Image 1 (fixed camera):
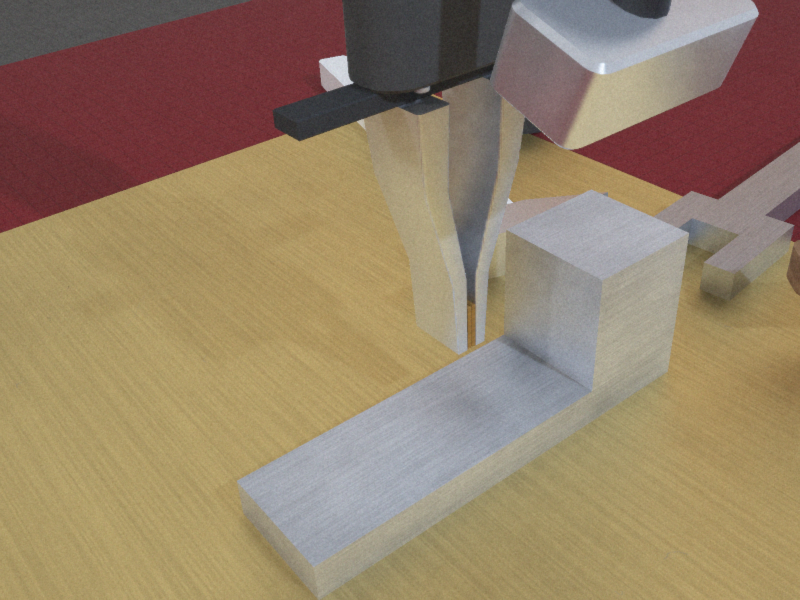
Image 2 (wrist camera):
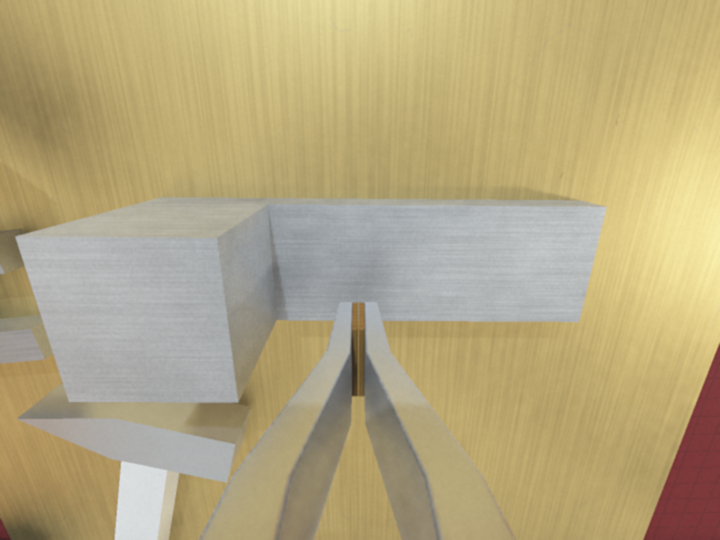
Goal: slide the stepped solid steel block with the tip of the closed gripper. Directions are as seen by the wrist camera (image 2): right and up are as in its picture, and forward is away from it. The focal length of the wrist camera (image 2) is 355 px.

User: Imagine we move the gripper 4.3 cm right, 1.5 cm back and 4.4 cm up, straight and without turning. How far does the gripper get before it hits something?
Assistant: All the way

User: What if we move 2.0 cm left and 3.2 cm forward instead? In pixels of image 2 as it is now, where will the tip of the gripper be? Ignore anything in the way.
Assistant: [312, 320]

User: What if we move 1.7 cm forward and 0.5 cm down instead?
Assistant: [358, 339]
